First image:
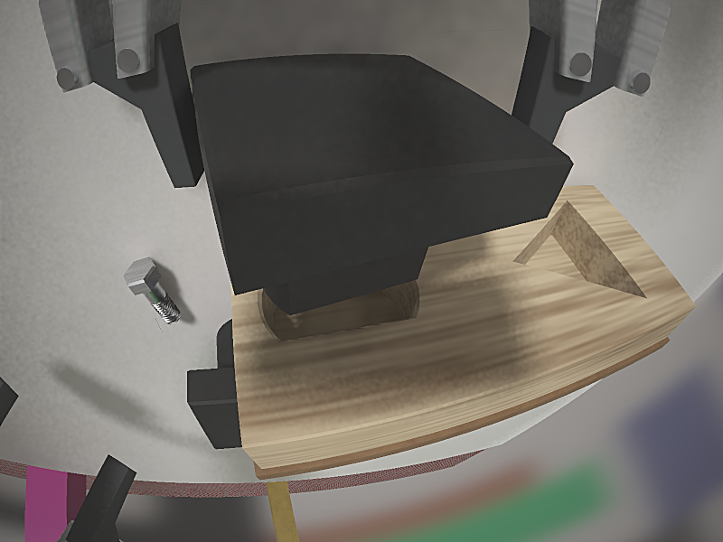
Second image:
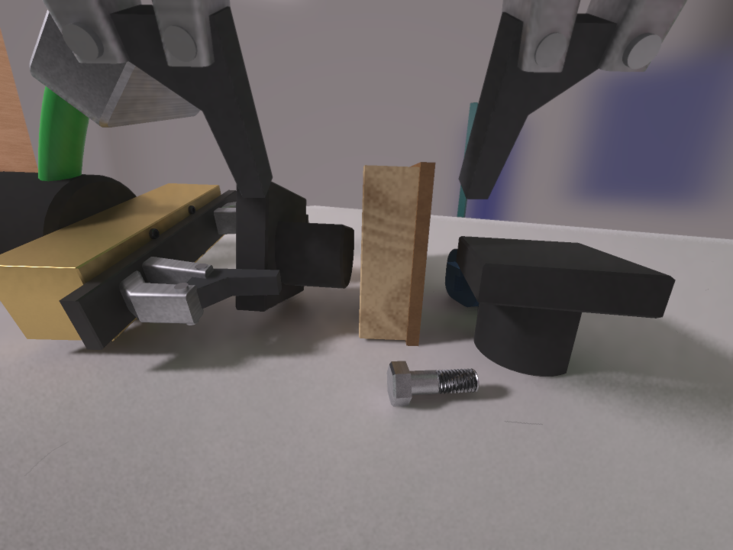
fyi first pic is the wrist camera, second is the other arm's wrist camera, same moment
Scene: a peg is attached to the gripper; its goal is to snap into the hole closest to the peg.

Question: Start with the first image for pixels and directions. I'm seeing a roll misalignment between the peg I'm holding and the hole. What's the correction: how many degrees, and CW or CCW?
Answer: 11° CW
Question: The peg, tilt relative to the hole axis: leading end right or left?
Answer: Left
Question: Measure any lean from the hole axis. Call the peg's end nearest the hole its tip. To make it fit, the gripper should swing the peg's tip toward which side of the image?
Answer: Right
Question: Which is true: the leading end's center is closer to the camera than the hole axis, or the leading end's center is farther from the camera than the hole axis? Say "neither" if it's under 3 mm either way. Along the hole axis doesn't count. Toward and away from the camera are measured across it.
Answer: neither
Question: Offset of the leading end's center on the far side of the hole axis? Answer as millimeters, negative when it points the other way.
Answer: 2.3
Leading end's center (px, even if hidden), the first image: [338, 266]
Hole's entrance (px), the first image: [338, 290]
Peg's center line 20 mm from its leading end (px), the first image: [345, 203]
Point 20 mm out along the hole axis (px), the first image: [338, 234]
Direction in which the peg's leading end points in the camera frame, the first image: [-0.12, 0.68, 0.72]
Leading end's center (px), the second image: [349, 249]
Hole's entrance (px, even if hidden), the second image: [363, 245]
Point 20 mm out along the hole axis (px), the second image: [324, 244]
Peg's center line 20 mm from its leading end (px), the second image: [311, 247]
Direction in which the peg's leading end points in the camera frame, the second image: [1.00, 0.06, -0.07]
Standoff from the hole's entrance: 7.1 mm
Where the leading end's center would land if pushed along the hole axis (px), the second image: [363, 249]
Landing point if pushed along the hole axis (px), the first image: [338, 284]
